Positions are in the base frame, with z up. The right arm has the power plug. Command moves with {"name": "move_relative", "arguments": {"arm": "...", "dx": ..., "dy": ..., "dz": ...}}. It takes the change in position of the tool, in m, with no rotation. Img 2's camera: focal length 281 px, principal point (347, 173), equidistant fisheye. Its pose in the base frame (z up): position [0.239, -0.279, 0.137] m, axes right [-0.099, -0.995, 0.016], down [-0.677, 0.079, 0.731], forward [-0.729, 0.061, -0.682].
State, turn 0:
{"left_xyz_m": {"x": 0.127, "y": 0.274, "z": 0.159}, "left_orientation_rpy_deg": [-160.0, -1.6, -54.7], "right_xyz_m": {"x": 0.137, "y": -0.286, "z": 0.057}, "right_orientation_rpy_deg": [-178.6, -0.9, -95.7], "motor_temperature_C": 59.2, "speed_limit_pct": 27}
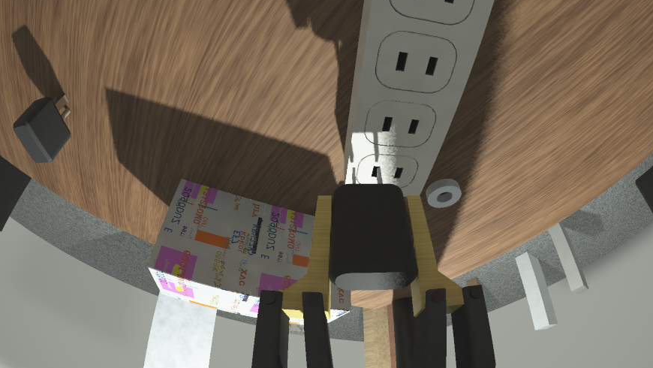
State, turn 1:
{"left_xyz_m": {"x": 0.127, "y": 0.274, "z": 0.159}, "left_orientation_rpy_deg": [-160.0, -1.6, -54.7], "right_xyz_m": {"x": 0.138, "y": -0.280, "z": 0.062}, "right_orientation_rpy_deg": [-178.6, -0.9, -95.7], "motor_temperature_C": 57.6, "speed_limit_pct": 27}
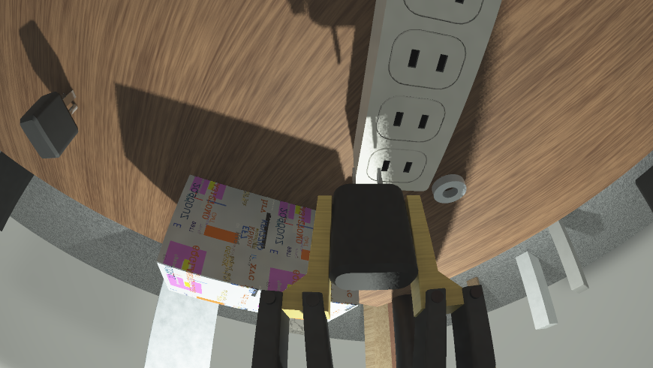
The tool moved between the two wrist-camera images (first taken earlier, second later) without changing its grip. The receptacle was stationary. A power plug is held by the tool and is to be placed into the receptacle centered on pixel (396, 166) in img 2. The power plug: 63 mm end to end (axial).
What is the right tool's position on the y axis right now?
-0.280
